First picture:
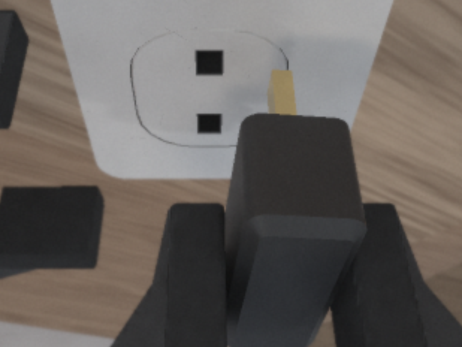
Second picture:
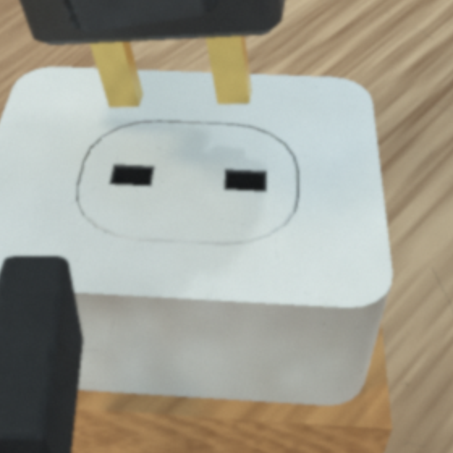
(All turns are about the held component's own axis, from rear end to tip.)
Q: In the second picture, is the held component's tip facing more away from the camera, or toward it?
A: away

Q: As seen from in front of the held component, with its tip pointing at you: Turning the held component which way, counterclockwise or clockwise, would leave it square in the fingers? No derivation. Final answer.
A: clockwise
